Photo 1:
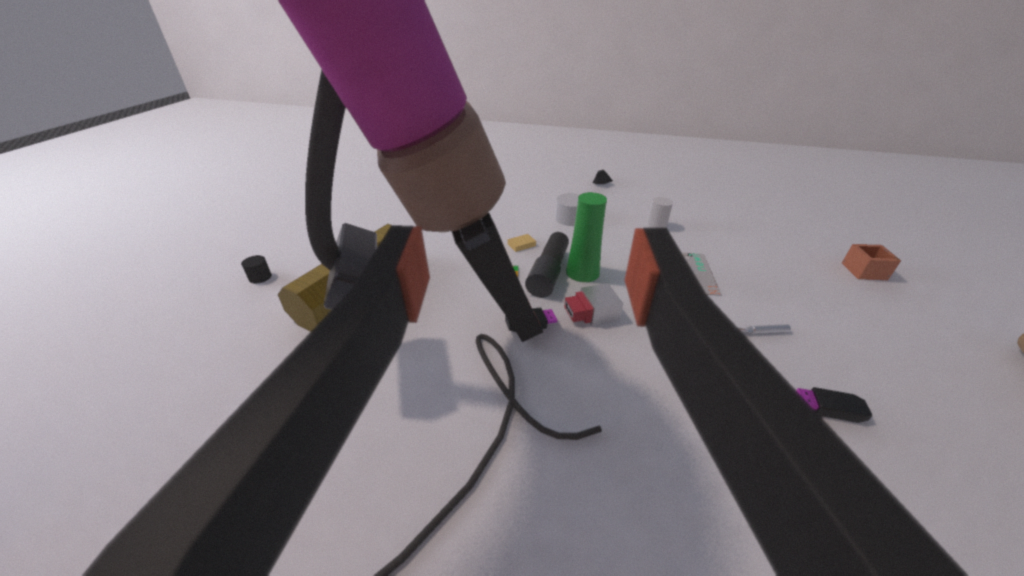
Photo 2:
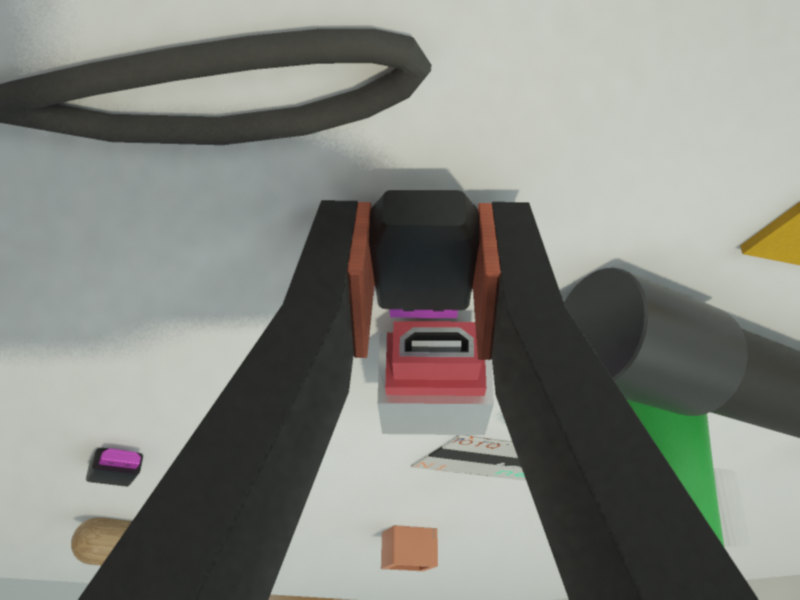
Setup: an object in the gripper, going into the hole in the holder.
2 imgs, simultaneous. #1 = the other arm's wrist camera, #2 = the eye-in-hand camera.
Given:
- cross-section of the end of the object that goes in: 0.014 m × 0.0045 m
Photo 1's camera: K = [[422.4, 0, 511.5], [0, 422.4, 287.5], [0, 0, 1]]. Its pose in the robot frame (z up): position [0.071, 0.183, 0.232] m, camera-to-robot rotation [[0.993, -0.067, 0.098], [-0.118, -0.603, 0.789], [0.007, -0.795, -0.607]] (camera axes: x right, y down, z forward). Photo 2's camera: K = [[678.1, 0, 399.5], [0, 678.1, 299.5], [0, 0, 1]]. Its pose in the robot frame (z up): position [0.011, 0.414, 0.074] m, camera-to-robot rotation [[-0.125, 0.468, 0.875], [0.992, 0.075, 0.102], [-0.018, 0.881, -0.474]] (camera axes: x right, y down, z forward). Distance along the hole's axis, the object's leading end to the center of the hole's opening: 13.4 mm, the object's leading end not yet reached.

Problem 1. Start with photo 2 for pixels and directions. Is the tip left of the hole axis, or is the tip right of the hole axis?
Left
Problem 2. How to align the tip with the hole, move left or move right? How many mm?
Right, 3.1 mm
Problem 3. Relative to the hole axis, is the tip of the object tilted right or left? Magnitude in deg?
0 deg
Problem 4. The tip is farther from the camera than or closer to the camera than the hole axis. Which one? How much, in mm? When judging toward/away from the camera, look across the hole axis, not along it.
Farther, 1.5 mm
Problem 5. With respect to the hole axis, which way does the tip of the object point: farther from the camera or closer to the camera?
Farther
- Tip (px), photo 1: (554, 316)
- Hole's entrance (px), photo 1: (568, 309)
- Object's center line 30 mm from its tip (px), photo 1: (518, 321)
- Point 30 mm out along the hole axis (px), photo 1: (533, 315)
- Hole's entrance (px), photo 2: (436, 342)
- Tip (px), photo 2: (423, 308)
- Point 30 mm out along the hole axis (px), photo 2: (440, 275)
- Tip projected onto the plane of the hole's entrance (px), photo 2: (423, 335)
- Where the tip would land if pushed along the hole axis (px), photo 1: (570, 313)
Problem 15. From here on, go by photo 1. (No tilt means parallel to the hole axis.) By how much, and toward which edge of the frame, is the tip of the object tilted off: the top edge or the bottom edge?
3° toward the bottom edge
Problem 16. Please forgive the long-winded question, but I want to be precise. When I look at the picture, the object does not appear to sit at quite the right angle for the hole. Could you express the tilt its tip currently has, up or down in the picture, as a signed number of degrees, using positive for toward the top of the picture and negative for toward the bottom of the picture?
-3°
